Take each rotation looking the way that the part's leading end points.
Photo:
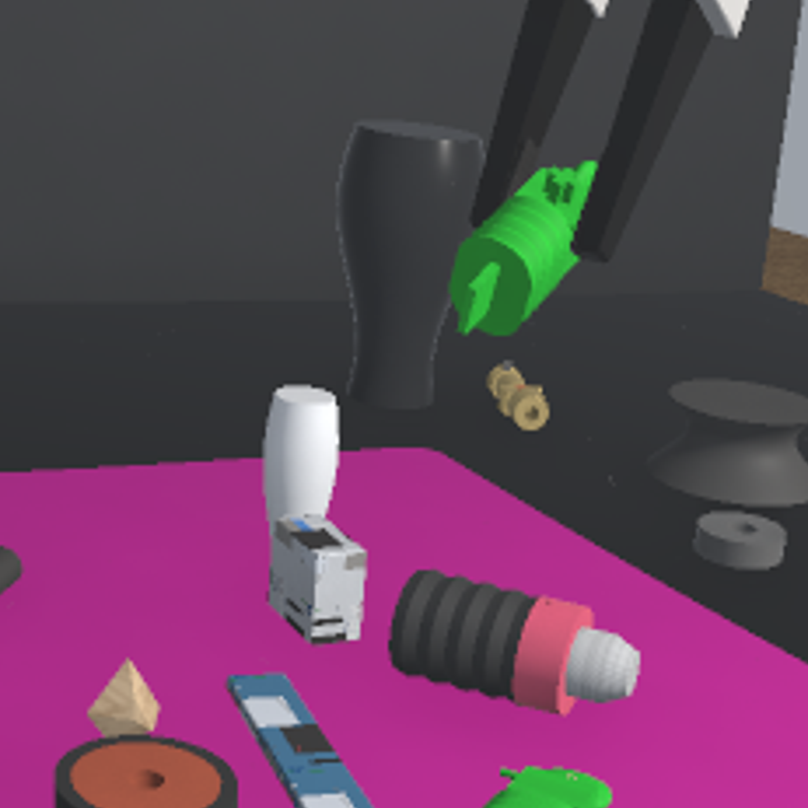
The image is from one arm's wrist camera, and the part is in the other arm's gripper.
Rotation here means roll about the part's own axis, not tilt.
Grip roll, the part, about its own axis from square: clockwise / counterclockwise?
counterclockwise
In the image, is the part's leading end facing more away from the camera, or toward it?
toward
